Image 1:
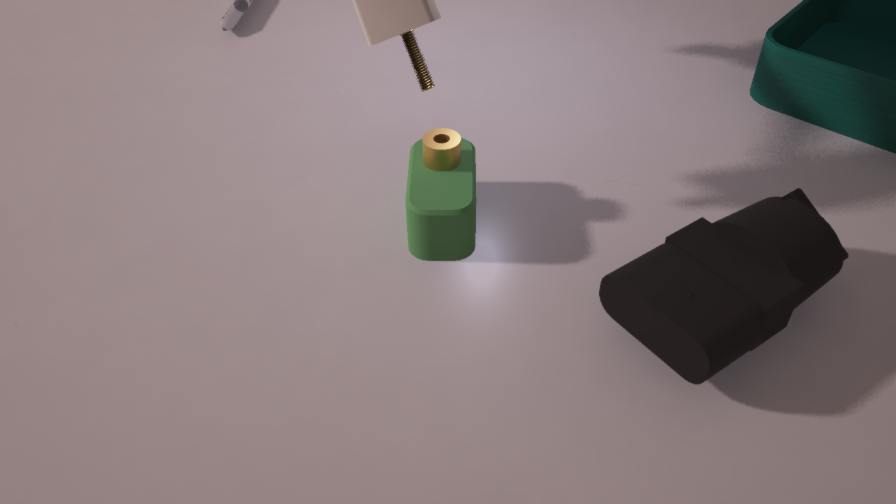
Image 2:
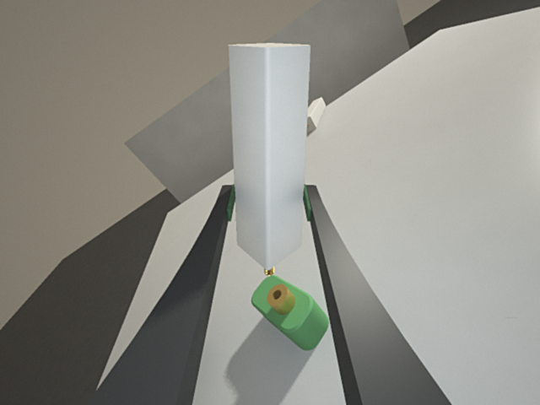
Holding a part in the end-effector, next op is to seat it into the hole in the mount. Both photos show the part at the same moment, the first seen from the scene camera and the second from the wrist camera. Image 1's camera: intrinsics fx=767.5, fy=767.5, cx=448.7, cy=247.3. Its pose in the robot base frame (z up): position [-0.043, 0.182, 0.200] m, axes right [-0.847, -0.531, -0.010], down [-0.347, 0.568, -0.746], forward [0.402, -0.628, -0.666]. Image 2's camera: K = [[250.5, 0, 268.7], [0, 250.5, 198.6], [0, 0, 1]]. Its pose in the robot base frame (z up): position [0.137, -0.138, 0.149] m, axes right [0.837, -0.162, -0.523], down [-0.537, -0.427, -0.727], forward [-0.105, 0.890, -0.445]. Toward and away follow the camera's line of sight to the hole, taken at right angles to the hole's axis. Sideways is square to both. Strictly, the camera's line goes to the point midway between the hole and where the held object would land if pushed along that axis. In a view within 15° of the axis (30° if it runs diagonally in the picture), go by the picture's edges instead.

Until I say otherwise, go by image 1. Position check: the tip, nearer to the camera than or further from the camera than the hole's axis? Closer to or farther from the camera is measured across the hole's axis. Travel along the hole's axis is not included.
further

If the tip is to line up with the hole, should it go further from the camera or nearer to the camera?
nearer

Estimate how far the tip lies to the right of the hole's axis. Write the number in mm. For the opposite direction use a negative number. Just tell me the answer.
-5

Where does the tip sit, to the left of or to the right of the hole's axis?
left

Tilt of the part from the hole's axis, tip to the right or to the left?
right

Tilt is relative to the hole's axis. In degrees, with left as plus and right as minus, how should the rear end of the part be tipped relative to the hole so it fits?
-20°

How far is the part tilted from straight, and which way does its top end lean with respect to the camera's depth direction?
25 degrees, top end away from the camera

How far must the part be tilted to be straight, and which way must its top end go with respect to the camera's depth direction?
25 degrees, top end toward the camera
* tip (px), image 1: (428, 89)
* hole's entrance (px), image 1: (441, 138)
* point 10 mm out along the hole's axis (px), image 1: (441, 116)
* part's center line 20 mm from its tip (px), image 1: (408, 37)
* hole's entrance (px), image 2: (276, 294)
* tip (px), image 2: (269, 272)
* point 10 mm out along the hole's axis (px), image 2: (268, 285)
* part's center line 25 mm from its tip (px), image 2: (269, 240)
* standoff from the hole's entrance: 19 mm
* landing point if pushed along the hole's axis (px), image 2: (285, 290)
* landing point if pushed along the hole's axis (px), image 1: (429, 132)
